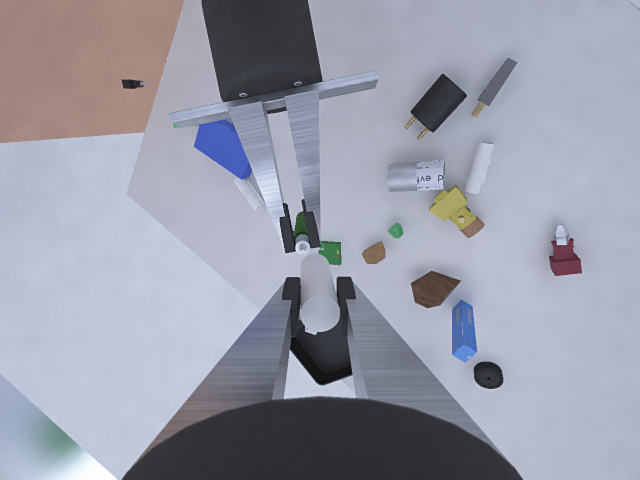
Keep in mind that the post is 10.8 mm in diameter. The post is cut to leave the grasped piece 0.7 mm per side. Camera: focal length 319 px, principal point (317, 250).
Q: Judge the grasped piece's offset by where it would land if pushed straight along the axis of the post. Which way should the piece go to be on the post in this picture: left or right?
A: left
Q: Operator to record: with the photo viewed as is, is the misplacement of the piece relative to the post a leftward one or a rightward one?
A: Rightward
